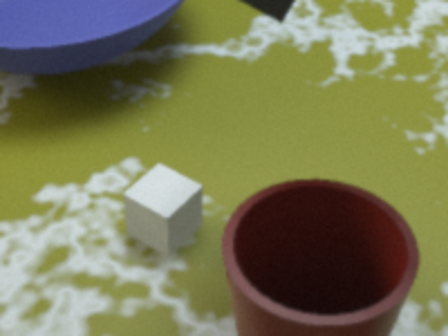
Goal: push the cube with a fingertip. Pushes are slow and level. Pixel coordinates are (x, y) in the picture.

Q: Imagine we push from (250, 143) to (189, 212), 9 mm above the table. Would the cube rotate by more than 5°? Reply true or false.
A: true
